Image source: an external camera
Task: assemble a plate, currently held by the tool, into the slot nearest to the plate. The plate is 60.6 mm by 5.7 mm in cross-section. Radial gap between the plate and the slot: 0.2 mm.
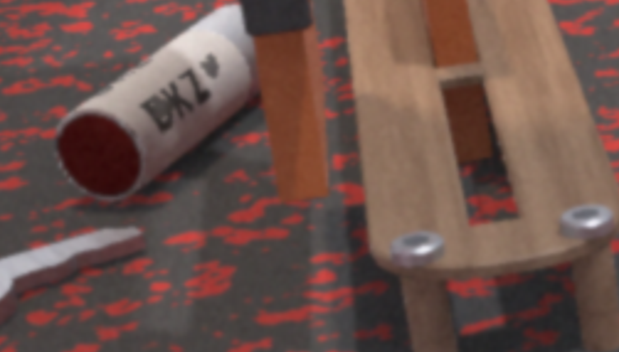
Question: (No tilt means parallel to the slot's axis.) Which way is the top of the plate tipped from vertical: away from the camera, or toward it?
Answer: away

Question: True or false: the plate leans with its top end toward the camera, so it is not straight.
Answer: False

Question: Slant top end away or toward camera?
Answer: toward

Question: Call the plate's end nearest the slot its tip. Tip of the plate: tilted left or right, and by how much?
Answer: Left by 2°

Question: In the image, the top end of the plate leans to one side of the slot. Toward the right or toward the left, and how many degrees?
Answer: Toward the right, 2°

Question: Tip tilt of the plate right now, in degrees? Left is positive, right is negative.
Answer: +2°

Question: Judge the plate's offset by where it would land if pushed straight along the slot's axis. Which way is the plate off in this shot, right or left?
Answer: It's off to the left.

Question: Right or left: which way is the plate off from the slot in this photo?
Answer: It's off to the left.
